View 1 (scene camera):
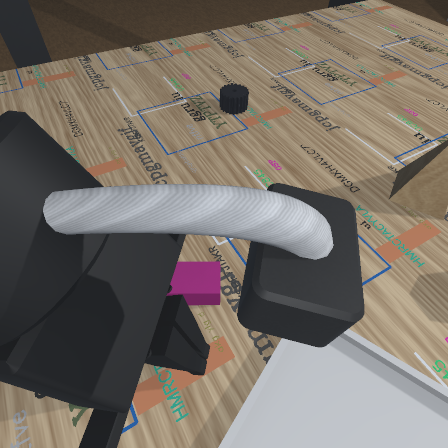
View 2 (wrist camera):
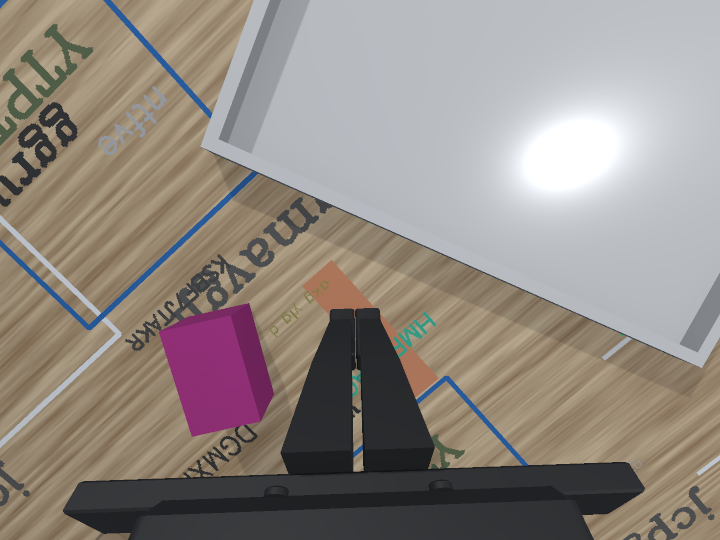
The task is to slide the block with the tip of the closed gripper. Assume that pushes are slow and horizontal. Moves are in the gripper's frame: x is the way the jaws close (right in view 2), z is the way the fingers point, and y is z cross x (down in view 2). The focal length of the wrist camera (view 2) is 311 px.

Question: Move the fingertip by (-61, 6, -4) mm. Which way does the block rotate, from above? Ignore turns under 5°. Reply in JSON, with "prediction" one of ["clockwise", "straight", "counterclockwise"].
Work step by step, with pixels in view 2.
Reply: The push goes from (354, 316) to (196, 339).
In view 2, it goes mostly left.
The center of mass is at (222, 365).
The push's line passes above the center of mass.
Pushing left, above the center of mass, turns it counterclockwise.
Answer: {"prediction": "counterclockwise"}

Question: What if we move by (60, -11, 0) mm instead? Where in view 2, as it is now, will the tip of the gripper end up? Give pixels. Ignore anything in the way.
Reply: (516, 292)

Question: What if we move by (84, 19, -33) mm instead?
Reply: (598, 417)
